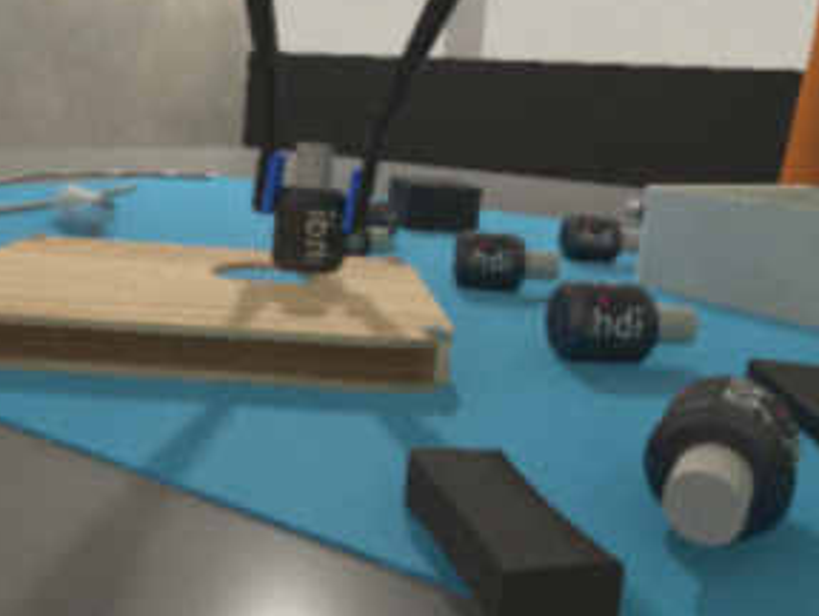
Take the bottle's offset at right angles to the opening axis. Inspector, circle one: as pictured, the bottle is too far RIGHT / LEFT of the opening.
Right
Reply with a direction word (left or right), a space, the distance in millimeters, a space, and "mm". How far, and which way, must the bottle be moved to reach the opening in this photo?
left 11.6 mm
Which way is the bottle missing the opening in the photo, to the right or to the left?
It's missing it to the right.
